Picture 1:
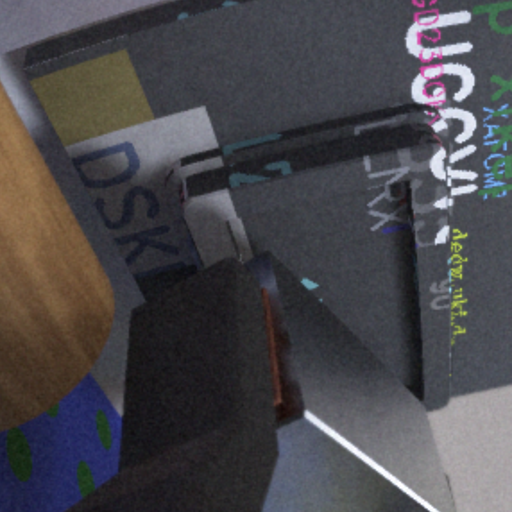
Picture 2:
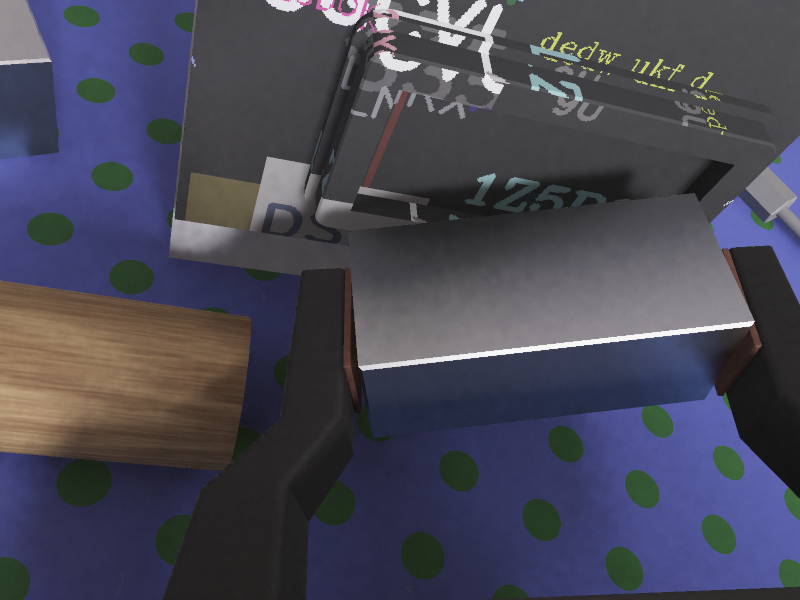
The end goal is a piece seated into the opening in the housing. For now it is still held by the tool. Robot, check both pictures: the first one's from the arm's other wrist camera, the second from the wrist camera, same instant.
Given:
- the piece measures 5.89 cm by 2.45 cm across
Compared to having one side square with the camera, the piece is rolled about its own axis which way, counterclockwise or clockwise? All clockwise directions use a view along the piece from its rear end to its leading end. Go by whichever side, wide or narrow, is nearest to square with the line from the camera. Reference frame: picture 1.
Counterclockwise

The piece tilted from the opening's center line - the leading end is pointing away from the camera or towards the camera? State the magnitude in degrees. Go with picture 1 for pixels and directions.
Towards, 2°

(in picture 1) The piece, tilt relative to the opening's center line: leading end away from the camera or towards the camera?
Towards

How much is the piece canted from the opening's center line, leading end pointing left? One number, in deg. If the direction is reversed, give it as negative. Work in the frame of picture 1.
2

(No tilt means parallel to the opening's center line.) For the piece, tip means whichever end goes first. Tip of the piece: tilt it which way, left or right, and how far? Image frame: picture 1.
2° to the right

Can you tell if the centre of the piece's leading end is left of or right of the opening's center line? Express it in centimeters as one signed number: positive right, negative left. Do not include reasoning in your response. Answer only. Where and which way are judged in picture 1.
-0.94

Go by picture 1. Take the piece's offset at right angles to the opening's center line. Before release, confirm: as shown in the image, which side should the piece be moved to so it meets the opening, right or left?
Right

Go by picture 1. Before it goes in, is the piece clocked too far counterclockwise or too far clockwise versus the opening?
counterclockwise

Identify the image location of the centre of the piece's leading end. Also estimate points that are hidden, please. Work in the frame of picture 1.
(298,369)

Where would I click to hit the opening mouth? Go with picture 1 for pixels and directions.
(343,325)

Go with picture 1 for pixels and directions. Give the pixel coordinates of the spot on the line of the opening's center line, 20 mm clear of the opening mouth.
(365,420)

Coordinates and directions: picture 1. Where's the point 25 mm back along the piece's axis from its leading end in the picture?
(328,501)

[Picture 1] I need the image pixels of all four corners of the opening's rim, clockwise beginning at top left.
(224,221), (410,179), (424,400), (295,427)

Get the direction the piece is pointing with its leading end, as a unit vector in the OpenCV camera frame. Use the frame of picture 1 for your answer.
[-0.11, -0.85, 0.51]

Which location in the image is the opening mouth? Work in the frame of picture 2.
(540,188)

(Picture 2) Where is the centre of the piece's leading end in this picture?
(515,255)

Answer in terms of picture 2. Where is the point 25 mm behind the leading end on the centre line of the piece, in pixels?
(545,374)

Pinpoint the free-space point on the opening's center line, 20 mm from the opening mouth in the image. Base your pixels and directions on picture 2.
(561,278)

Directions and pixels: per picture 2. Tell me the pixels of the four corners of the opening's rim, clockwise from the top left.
(398,89), (735,164), (642,259), (350,210)

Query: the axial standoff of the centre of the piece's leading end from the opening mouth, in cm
0.86 cm

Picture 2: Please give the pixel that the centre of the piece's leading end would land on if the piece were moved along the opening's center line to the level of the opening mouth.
(508,219)

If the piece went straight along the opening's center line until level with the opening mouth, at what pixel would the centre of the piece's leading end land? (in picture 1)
(291,331)
